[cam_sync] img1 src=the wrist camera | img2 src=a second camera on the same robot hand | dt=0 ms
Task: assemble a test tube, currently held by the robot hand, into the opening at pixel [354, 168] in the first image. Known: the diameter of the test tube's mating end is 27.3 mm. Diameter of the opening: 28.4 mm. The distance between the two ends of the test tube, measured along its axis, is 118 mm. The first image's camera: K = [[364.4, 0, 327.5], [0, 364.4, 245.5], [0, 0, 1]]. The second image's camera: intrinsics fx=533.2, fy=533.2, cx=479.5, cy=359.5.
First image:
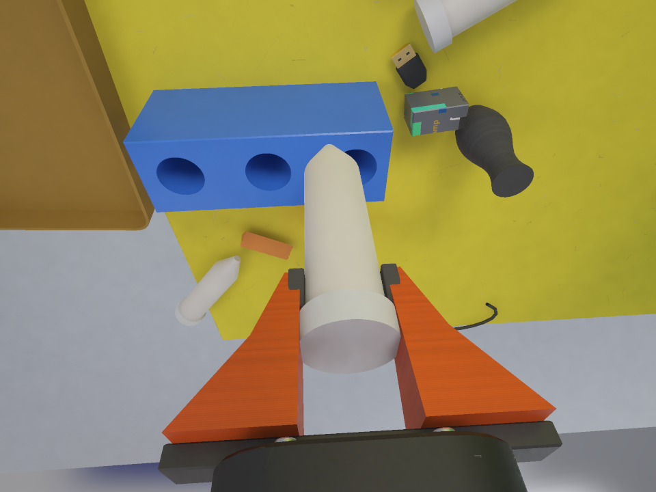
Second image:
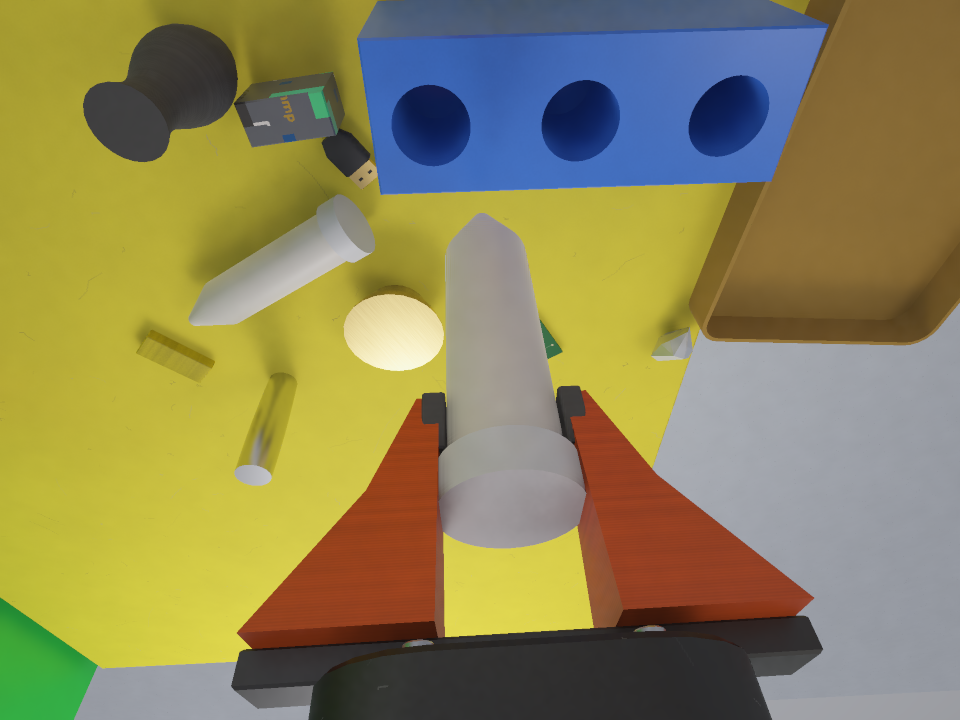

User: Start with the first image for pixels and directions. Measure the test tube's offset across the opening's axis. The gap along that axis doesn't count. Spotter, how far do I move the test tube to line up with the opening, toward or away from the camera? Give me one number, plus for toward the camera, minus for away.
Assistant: -29.3 mm
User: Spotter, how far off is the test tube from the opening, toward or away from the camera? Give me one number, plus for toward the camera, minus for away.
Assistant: +29.3 mm
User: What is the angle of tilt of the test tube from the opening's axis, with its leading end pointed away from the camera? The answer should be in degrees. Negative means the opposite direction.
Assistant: 2
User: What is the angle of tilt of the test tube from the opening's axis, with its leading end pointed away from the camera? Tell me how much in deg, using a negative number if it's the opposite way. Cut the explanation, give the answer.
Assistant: 2
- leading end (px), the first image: [329, 149]
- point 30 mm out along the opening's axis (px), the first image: [360, 199]
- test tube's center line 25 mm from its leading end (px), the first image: [331, 176]
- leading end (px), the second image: [481, 221]
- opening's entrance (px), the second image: [431, 127]
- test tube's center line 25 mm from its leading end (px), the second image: [485, 260]
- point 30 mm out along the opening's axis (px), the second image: [428, 161]
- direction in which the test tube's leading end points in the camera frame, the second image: [-0.05, -0.71, 0.71]
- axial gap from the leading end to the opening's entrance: 19.7 mm
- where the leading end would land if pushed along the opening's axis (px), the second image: [479, 196]
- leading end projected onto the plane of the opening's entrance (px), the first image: [326, 130]
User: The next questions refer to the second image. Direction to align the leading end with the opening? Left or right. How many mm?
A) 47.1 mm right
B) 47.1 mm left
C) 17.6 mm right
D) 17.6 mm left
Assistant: D
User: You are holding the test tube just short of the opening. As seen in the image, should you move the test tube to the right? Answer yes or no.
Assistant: No
